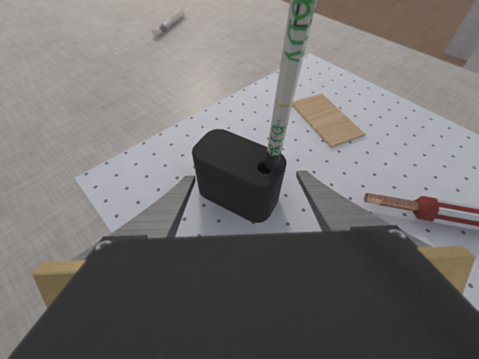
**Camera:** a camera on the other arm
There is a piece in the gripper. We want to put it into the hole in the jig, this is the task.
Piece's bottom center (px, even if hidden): [271, 164]
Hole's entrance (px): [265, 167]
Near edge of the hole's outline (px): [264, 173]
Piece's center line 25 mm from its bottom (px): [276, 139]
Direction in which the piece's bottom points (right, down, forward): [0.00, 0.49, 0.87]
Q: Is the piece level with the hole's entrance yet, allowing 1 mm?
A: Yes
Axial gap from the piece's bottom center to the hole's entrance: 0.6 mm
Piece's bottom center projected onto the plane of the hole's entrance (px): [271, 165]
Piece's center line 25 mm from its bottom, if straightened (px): [276, 134]
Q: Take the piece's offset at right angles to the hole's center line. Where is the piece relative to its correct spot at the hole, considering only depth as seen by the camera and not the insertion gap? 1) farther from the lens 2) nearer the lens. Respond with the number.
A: 1
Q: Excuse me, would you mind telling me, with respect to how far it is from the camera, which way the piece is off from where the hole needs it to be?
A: Too far from the camera
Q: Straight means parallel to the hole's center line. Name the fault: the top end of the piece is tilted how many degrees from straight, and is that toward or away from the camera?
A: 8 degrees toward the camera
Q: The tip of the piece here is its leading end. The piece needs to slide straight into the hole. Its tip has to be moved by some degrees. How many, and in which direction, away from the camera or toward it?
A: 8 degrees, toward the camera.
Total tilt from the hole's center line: 8 deg
